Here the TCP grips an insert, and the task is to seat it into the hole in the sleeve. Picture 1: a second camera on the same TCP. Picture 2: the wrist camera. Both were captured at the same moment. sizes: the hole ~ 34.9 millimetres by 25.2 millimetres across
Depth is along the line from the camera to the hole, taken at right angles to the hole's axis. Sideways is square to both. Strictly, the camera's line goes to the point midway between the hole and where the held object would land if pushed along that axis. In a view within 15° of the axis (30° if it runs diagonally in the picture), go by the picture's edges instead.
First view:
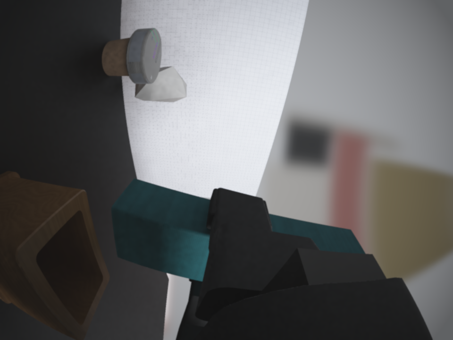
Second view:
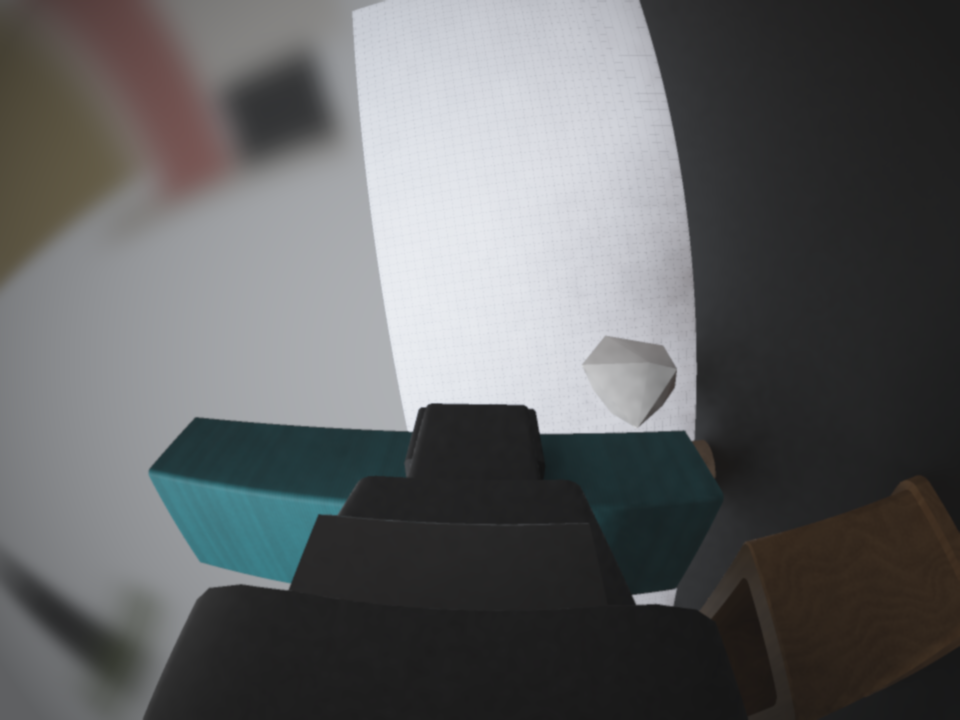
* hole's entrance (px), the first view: (77, 271)
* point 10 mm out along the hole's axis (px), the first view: (102, 279)
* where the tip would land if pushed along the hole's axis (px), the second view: (695, 510)
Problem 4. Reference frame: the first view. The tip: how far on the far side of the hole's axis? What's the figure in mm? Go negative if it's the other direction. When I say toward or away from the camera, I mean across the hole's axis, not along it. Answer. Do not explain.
+28.7
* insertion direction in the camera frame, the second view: [0.98, -0.10, -0.15]
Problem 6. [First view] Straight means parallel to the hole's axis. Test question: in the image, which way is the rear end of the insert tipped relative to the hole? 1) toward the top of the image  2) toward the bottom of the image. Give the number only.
2
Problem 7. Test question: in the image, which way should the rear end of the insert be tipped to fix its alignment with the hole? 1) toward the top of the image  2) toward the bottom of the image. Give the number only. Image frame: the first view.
1
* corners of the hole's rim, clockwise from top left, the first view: (81, 207), (104, 278), (81, 327), (33, 257)
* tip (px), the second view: (681, 512)
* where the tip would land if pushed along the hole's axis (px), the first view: (118, 218)
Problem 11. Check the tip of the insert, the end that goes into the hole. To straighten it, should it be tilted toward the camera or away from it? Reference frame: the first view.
Away from it
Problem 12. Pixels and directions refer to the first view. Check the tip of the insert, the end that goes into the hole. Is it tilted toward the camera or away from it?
Toward the camera
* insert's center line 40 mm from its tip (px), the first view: (206, 242)
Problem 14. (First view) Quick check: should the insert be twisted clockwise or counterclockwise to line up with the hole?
clockwise
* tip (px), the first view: (124, 219)
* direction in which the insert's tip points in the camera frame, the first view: [-0.96, -0.26, -0.11]
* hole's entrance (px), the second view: (730, 662)
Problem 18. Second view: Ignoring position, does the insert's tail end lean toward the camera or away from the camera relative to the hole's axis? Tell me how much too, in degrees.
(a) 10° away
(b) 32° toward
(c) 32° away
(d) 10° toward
d
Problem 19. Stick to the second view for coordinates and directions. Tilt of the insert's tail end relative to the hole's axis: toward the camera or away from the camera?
toward
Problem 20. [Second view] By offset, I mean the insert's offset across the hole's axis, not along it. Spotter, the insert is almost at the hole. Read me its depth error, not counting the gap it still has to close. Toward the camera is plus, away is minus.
-11.6 mm
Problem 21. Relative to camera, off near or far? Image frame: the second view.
Far
